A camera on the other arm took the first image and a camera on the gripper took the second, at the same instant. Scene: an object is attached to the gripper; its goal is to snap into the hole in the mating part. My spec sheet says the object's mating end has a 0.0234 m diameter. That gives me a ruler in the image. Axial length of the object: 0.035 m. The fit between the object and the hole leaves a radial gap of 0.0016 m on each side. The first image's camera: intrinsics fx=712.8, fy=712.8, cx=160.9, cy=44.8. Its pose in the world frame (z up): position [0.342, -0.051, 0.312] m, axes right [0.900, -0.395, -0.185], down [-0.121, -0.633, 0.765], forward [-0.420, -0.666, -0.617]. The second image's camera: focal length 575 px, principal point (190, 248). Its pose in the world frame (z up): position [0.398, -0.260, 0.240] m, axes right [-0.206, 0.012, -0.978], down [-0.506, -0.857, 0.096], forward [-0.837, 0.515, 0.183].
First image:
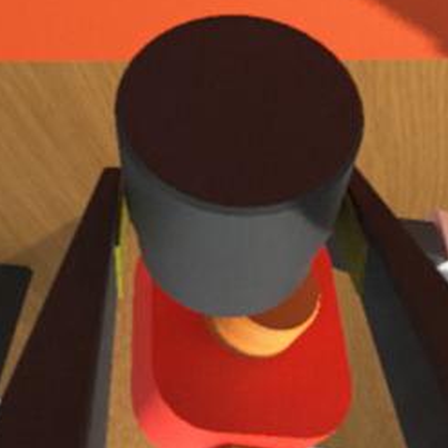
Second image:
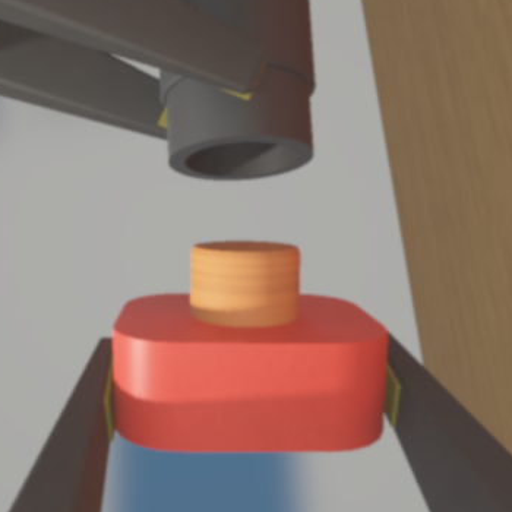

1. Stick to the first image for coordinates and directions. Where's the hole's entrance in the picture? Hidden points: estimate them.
(225, 228)
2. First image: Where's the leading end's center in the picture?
(271, 279)
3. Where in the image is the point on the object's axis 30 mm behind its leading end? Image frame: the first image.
(227, 332)
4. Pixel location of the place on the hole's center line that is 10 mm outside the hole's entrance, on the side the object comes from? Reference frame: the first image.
(223, 251)
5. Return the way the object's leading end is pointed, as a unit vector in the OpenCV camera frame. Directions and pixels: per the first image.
[0.25, -0.66, -0.70]
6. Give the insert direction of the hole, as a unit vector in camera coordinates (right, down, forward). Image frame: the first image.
[-0.02, -0.66, -0.75]
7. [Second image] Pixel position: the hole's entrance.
(240, 160)
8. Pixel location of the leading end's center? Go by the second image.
(245, 246)
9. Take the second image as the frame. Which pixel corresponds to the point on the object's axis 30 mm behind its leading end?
(243, 381)
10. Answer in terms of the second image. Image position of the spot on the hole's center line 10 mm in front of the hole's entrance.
(242, 201)
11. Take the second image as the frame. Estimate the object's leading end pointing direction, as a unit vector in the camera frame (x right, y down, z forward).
[0.00, -0.99, -0.12]
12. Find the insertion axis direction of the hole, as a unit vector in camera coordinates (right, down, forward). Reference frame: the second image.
[-0.03, -0.99, 0.16]
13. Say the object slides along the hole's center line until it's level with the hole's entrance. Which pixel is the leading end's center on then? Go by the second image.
(240, 145)
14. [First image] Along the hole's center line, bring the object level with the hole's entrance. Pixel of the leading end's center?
(282, 232)
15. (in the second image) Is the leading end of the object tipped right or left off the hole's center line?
Right
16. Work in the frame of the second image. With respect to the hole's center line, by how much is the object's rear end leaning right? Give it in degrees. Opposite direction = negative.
-3.5
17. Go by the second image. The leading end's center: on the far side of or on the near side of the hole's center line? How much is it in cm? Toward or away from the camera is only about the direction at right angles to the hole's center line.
Near side, 1.09 cm
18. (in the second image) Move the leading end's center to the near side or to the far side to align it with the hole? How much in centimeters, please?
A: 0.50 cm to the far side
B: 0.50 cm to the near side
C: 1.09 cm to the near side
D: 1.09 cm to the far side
D
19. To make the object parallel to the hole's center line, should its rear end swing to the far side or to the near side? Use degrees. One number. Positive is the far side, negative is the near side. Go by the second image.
-15.4
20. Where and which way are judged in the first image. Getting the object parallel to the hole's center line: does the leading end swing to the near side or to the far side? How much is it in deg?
Near side, 5.8°
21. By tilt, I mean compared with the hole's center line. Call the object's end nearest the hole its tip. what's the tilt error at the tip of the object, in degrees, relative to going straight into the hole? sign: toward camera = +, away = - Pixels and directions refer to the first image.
-5.8°
